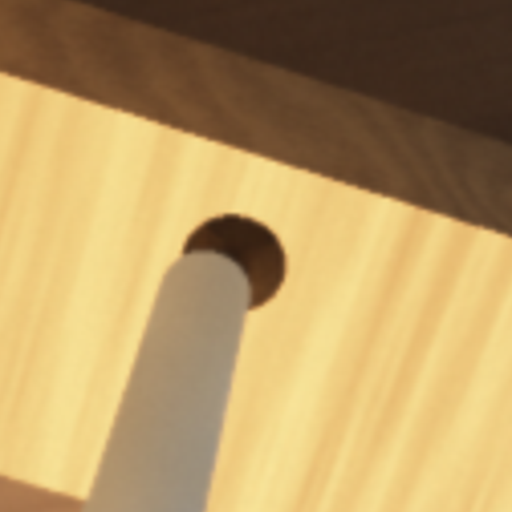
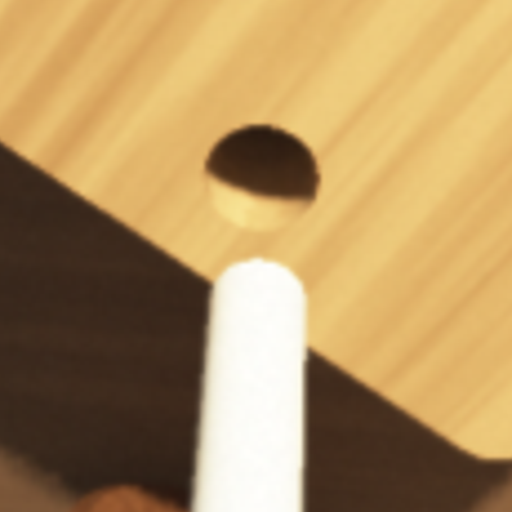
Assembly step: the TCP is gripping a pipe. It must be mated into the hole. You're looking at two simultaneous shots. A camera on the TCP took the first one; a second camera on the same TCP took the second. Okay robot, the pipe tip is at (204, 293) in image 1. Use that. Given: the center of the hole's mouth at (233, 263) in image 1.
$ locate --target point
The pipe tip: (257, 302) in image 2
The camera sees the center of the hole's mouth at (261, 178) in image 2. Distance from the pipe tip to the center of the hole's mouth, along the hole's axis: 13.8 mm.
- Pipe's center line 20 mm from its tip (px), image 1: (175, 402)
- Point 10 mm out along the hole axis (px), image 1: (222, 307)
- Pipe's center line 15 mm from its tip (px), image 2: (251, 417)
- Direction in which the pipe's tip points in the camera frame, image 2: [0.00, -0.69, 0.73]
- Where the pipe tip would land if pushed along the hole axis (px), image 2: (262, 211)
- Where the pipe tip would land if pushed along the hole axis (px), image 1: (221, 234)
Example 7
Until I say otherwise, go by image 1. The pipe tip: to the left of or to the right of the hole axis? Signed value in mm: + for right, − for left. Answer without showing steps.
-1.7
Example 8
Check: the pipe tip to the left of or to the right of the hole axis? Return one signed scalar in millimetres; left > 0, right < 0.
1.7
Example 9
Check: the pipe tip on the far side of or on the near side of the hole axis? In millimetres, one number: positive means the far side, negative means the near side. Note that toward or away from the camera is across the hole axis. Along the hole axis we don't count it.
-2.5
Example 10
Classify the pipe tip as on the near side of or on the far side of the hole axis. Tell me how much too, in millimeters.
2.5 mm to the near side
